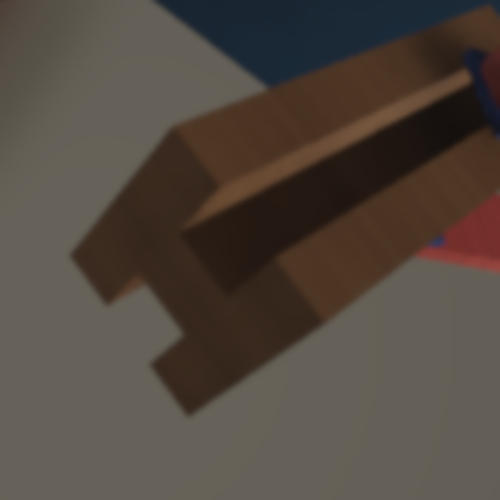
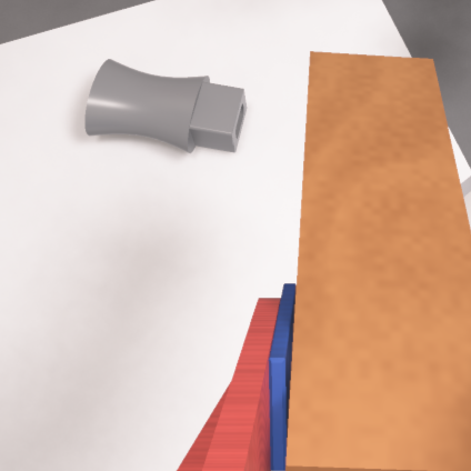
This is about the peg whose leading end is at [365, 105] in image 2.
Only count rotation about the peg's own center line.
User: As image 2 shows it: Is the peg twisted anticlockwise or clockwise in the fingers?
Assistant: clockwise

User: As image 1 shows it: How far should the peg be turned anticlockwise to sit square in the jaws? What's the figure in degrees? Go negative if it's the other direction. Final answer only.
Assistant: -4

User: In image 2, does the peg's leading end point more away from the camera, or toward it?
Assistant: away
